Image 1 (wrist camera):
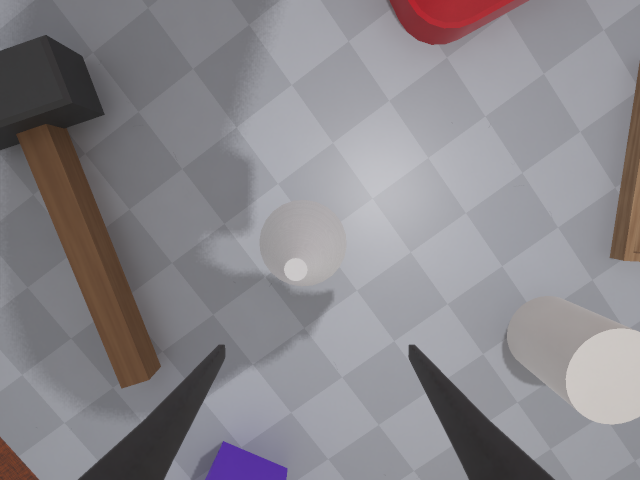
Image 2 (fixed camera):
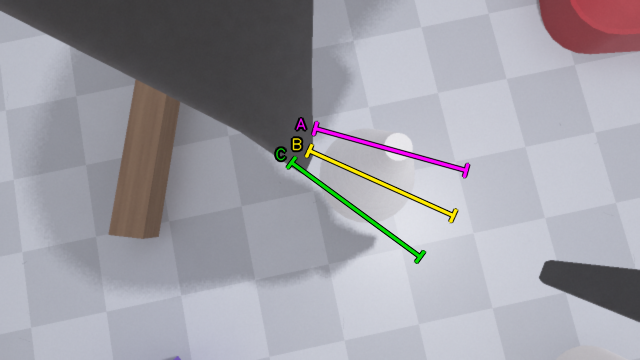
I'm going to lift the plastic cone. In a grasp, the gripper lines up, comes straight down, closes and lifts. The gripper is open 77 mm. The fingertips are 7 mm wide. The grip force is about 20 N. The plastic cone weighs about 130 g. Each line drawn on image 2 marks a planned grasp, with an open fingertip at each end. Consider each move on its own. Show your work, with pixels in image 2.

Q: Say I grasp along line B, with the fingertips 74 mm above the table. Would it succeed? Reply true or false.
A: Open fingertips: (309, 150) and (453, 215)
Way in: clear.
The fingers overlap it by 13 mm from their tips.
They only catch its edge, so the first finger pushes it aside.
Answer: false

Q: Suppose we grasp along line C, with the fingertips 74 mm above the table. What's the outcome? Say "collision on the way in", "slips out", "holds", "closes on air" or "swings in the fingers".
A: Open fingertips: (291, 162) and (420, 256)
Way in: clear.
Between the pads: nothing. They close 14 mm to the side of it.
Answer: closes on air
